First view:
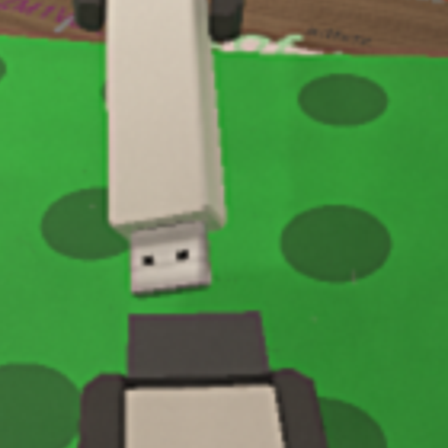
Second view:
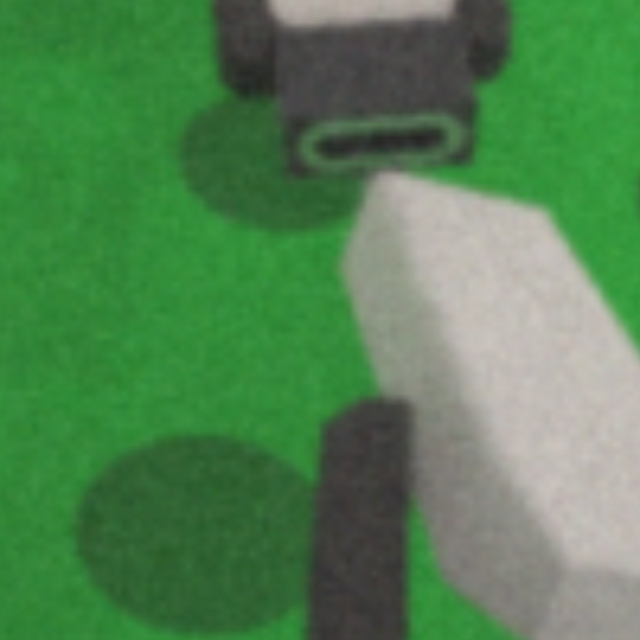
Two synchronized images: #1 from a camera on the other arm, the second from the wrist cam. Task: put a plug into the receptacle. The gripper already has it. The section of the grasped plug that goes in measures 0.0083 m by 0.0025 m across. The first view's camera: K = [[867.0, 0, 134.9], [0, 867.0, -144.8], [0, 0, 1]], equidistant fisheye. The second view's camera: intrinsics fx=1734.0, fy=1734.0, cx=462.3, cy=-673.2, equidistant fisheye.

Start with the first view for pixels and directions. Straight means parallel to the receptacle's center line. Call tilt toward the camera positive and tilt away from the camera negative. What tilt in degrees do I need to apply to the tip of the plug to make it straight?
+30°
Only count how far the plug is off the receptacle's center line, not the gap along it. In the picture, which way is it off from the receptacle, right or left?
left
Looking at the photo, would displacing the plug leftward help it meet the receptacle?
No
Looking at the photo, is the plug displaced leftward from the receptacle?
Yes
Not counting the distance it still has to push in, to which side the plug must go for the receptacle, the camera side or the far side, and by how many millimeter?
To the far side, 1 mm.
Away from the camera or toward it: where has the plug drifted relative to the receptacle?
Toward it
